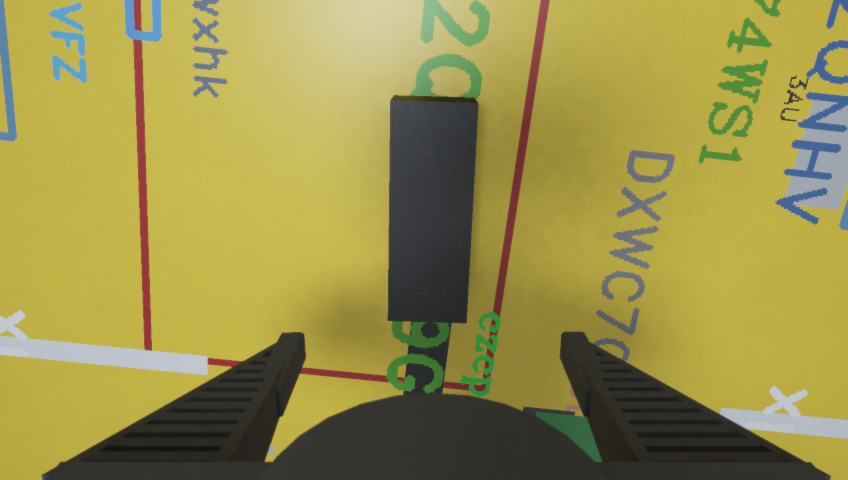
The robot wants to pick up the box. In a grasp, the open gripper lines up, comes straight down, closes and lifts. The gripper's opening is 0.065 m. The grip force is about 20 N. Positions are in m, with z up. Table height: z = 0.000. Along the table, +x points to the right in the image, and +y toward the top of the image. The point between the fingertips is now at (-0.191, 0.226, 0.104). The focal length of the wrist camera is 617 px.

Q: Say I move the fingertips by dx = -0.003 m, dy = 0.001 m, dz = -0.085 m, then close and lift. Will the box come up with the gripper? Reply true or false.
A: true
